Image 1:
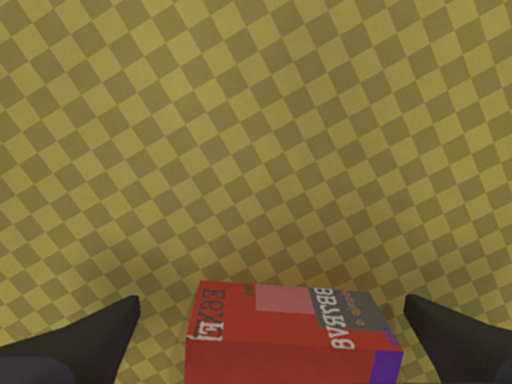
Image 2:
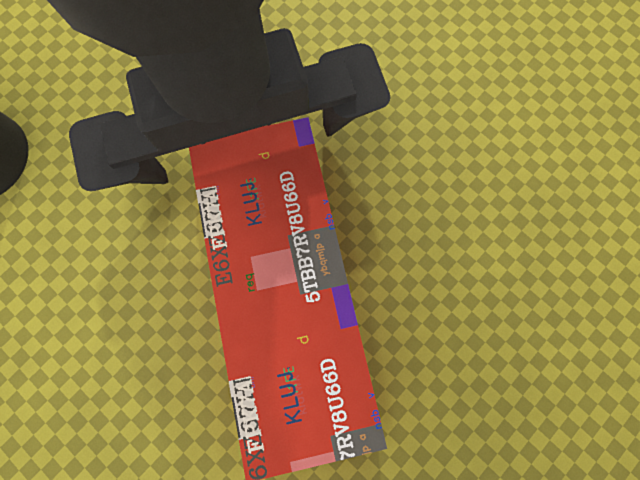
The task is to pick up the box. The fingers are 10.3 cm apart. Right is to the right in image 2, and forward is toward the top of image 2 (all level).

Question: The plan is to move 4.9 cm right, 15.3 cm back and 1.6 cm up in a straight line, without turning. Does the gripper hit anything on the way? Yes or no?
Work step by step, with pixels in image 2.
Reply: Path of the gripper's tip: (247, 153) to (326, 414)
Height above the table: 1.0 cm to 2.5 cm
Nothing is in the way.
Answer: No
